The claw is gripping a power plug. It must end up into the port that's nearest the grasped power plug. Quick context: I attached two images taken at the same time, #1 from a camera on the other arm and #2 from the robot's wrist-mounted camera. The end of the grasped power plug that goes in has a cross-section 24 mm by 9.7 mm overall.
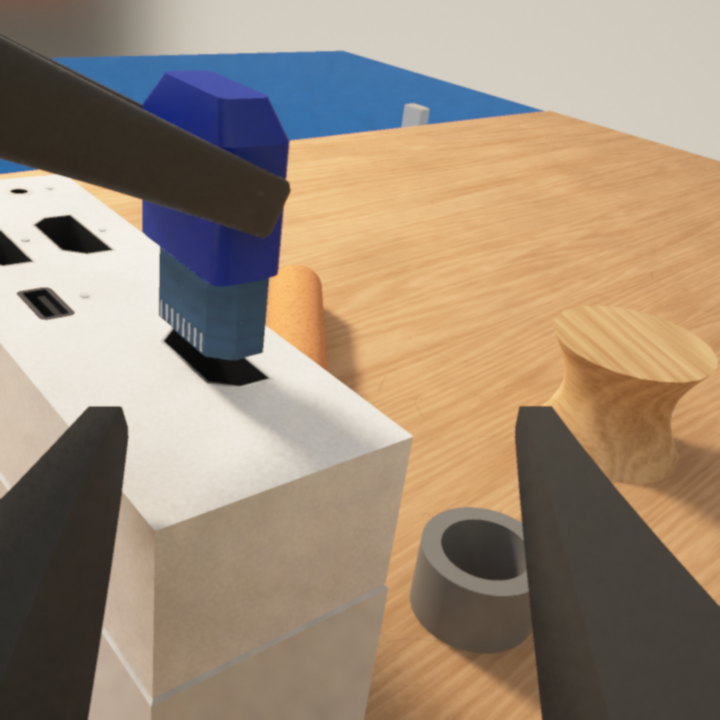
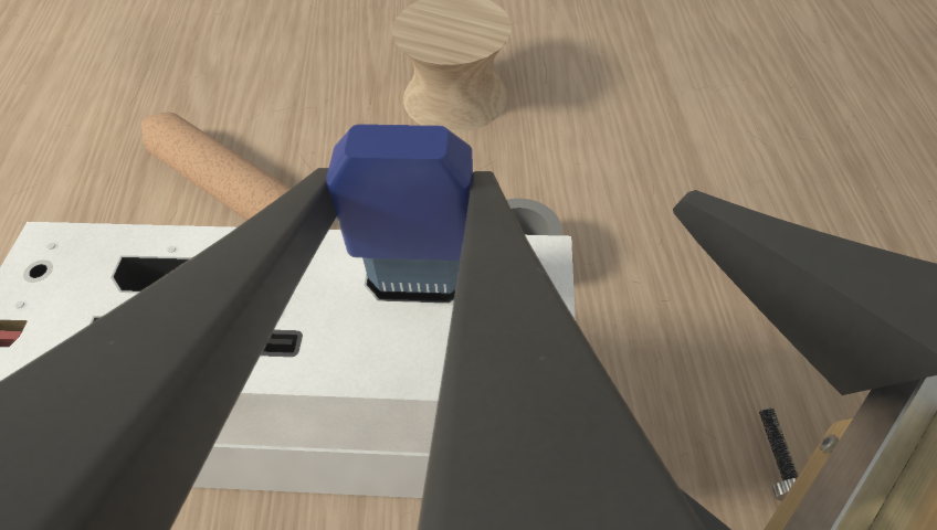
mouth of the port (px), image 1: (210, 355)
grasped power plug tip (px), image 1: (204, 330)
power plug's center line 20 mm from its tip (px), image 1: (209, 226)
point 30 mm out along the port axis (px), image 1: (217, 201)
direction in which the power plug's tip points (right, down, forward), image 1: [-0.13, 0.87, 0.47]
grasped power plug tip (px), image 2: (417, 275)
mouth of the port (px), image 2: (415, 282)
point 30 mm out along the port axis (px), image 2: (403, 203)
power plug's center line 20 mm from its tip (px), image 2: (409, 222)
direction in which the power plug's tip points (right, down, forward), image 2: [0.02, 0.59, 0.81]
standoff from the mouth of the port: 6 mm
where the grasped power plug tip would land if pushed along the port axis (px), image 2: (419, 290)
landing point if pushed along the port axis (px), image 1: (203, 360)

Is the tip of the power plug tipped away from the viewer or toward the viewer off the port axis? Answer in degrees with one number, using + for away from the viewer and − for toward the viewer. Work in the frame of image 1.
0

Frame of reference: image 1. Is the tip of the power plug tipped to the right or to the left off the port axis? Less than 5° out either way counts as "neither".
neither

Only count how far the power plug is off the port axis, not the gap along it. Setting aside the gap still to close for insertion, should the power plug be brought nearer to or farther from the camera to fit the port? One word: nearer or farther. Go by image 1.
farther

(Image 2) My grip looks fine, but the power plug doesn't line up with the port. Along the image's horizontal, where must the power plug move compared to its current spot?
To the left of it.

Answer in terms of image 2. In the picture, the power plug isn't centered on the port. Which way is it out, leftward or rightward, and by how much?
Rightward, 1 mm
